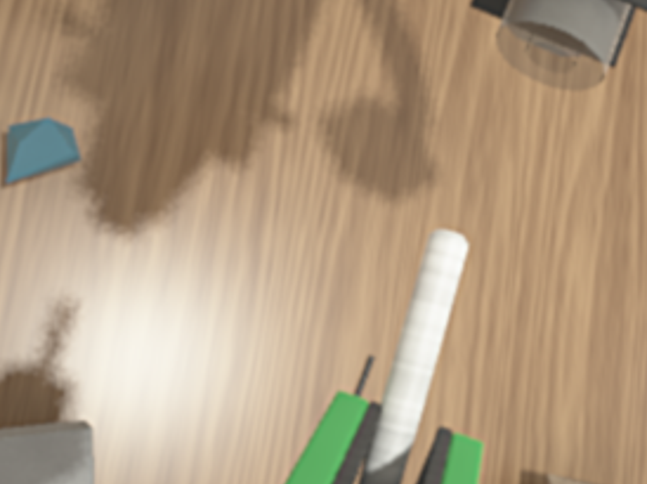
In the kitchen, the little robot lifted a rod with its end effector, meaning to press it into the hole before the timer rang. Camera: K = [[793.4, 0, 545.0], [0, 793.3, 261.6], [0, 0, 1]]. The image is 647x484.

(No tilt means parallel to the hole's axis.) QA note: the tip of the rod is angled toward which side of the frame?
Left
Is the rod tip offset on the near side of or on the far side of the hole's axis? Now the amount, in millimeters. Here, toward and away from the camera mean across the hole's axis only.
1.6 mm to the far side
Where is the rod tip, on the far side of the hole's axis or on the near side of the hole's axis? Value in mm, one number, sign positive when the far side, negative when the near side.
1.6
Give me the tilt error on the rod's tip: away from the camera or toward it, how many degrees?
Toward the camera, 6°
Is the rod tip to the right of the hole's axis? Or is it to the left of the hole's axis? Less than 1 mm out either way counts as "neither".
Left
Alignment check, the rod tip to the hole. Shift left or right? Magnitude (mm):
3.2 mm right
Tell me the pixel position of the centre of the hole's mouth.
[549, 58]
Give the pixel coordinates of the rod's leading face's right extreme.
[463, 237]
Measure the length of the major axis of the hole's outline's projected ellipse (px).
51
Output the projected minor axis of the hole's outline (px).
25
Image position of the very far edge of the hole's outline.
[544, 69]
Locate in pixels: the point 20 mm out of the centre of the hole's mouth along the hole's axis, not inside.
[490, 212]
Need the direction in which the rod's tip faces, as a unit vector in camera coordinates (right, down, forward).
[0.25, -0.96, 0.15]
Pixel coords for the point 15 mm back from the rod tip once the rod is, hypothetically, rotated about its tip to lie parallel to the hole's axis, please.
[398, 362]
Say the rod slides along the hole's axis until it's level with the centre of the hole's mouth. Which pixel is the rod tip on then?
[522, 53]
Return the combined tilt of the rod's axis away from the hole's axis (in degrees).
8
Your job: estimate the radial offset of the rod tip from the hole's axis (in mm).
3.6
